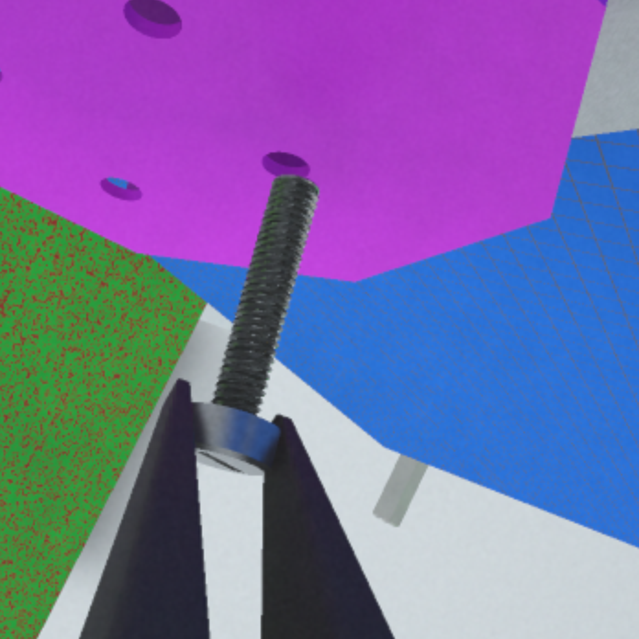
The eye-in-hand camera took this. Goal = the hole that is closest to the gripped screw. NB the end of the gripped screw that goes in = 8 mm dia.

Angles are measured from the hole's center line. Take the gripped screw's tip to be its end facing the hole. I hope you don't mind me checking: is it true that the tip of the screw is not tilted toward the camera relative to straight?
No
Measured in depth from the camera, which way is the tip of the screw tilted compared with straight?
Toward the camera
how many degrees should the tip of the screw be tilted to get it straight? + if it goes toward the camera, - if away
-2.6°
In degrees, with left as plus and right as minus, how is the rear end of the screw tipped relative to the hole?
+1.6°
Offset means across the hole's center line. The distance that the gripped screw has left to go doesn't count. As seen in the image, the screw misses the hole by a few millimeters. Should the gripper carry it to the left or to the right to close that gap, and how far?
To the left, 2.6 mm
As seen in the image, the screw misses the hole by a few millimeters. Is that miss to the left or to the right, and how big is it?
To the right, 2.6 mm
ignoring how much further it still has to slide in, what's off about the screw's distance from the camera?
it's too close
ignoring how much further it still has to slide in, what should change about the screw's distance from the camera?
make it farther
